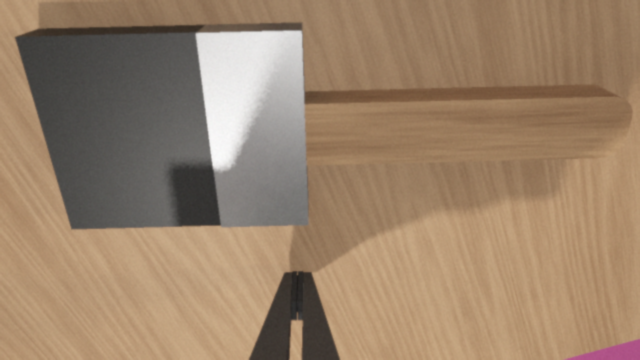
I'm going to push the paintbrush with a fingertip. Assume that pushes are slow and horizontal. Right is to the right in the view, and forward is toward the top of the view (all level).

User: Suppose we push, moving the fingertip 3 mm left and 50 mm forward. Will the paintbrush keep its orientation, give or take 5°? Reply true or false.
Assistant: true

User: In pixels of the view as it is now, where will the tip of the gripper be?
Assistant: (282, 141)

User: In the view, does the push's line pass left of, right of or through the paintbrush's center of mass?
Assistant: Through it
